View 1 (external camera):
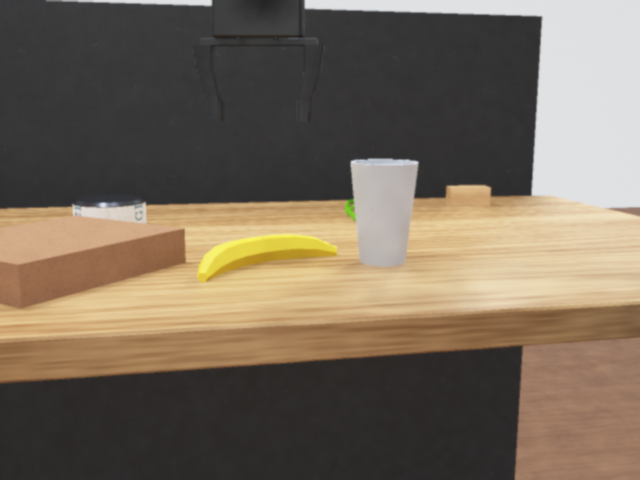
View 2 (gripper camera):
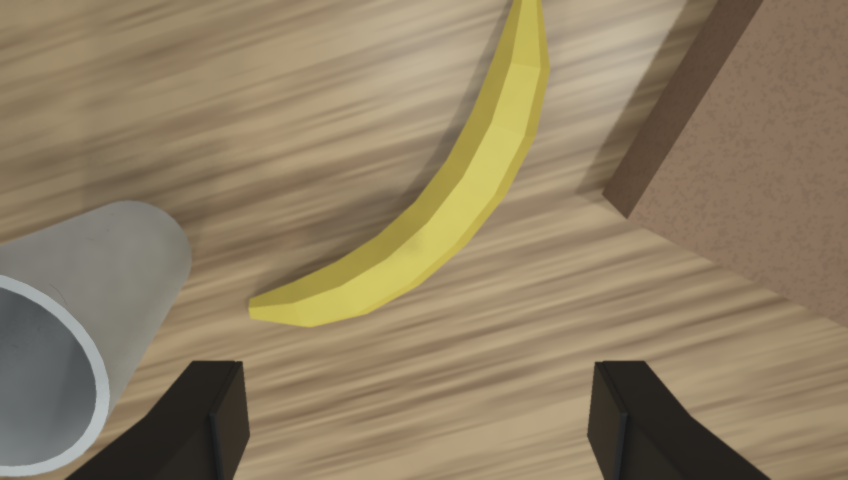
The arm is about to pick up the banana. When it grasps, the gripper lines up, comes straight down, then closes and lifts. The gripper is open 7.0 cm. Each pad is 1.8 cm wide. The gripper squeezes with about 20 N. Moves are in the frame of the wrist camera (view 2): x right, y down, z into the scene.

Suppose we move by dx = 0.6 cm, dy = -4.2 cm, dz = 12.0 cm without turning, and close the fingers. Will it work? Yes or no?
Yes

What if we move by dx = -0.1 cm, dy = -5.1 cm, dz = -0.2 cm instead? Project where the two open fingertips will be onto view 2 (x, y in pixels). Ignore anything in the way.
[236, 148] and [586, 149]

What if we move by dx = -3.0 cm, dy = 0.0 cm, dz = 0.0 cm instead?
[98, 398] and [442, 399]
